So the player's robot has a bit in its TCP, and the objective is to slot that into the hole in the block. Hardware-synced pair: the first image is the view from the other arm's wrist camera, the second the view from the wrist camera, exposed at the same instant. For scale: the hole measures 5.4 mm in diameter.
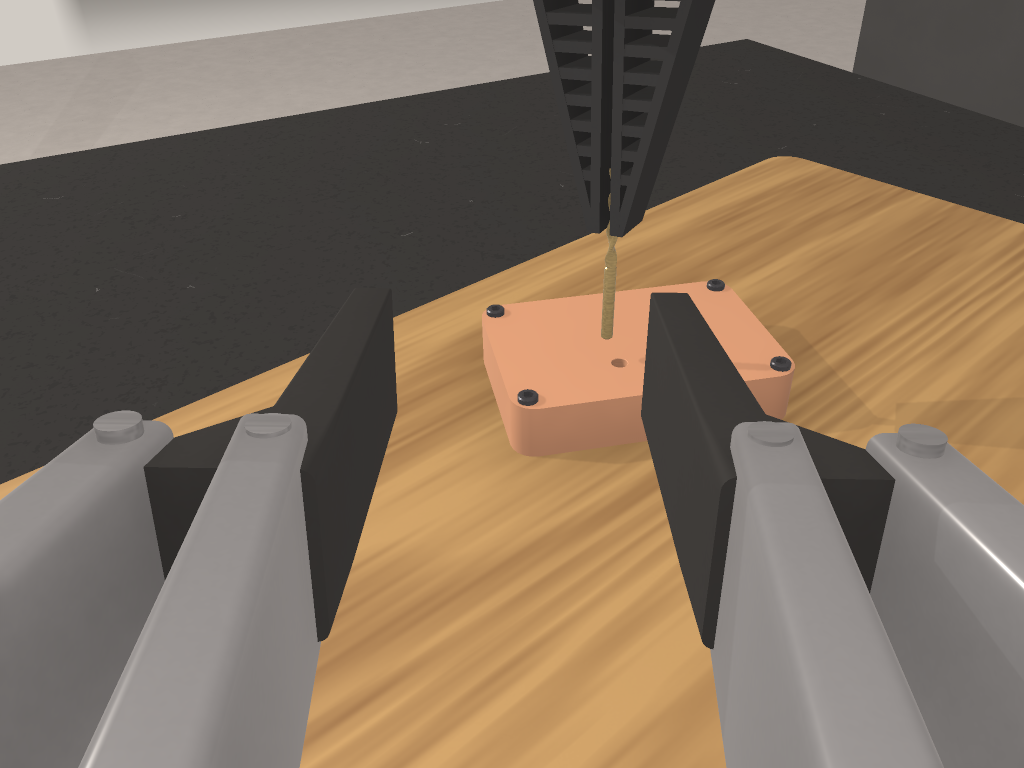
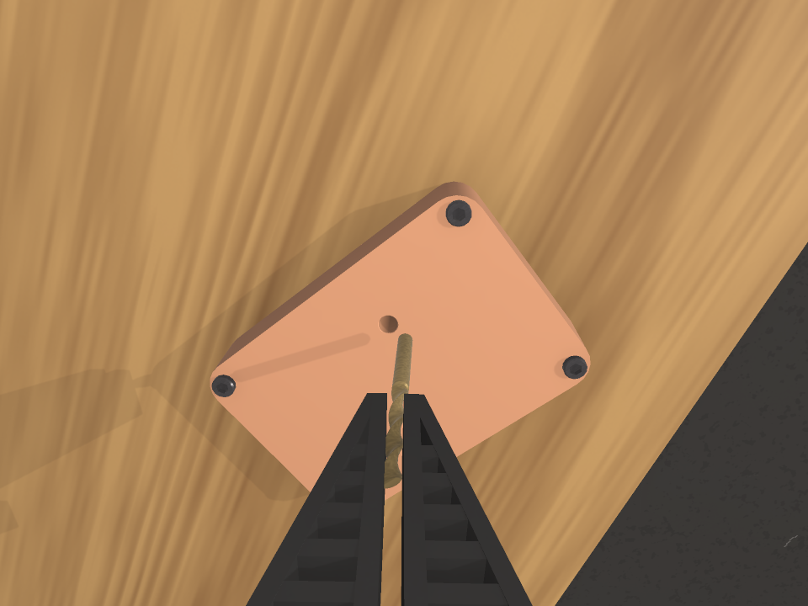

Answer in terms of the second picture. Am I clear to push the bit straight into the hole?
No. Move the bit 5 mm to the left. Then slide it straight in.
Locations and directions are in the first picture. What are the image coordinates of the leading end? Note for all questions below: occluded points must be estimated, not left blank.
(606, 336)
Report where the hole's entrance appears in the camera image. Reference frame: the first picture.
(619, 362)
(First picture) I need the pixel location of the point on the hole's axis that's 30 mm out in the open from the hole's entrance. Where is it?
(624, 282)
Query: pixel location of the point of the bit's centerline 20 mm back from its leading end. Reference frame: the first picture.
(609, 282)
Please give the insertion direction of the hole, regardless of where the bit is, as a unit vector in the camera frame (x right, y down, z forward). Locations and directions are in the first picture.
[0.02, 0.82, 0.57]
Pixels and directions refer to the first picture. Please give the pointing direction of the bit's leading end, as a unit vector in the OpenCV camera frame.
[0.01, 0.82, 0.57]
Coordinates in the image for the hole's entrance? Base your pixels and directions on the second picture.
(388, 324)
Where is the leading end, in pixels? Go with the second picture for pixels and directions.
(405, 339)
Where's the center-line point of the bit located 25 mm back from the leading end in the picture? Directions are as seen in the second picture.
(400, 387)
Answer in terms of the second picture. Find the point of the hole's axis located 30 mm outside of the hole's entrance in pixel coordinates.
(379, 378)
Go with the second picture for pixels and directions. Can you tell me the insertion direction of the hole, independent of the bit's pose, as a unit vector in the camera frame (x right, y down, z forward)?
[0.04, -0.37, 0.93]
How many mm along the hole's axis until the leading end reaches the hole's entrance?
8 mm
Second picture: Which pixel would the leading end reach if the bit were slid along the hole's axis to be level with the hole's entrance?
(406, 326)
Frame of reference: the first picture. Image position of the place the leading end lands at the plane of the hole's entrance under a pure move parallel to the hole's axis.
(605, 358)
